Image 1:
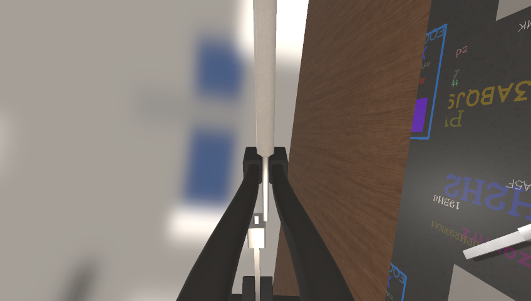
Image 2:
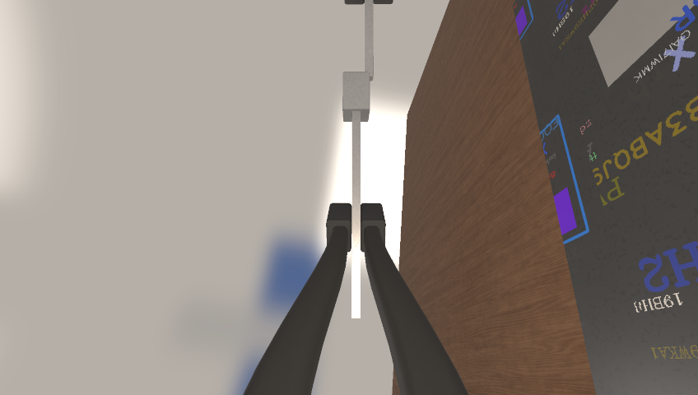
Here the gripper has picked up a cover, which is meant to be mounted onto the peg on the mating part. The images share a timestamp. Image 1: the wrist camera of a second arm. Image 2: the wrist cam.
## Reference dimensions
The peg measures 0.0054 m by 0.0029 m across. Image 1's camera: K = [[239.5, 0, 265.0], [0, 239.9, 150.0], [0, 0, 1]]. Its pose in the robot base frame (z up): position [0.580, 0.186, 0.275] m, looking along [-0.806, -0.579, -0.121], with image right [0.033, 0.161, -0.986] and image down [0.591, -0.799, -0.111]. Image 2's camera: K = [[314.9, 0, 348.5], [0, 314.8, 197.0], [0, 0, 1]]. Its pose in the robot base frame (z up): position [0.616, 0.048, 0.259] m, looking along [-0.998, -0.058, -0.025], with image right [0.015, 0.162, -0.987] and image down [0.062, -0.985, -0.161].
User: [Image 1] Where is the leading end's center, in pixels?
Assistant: (256, 220)

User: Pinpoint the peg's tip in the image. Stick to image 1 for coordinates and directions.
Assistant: (265, 218)

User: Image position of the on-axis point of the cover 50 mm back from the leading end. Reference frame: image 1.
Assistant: (257, 284)

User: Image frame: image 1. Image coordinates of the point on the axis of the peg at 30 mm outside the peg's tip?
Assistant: (265, 254)

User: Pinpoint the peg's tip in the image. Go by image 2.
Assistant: (369, 78)

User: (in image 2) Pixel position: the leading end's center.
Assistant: (356, 79)

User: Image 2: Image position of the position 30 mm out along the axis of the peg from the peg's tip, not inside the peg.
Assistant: (369, 161)

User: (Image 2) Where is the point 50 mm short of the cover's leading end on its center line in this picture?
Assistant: (355, 219)

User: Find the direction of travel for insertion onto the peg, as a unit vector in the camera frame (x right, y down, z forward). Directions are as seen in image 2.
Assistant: [0.00, -1.00, 0.04]

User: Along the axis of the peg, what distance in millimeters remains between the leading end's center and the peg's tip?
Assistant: 0.7 mm

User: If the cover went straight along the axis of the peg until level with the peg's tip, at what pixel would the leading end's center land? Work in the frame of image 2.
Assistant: (356, 77)

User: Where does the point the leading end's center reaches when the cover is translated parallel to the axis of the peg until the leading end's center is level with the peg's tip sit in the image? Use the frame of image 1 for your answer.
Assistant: (256, 219)

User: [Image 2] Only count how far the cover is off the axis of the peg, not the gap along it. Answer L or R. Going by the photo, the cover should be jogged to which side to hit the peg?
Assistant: R

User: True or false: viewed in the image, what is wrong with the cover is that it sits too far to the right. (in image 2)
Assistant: False

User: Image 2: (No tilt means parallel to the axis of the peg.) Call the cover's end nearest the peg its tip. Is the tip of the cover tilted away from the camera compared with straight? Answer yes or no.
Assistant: yes

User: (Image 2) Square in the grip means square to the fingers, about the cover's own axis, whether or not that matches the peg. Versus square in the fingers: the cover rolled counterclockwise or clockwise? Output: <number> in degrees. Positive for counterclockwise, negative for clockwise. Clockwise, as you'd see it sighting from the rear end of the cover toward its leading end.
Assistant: -1
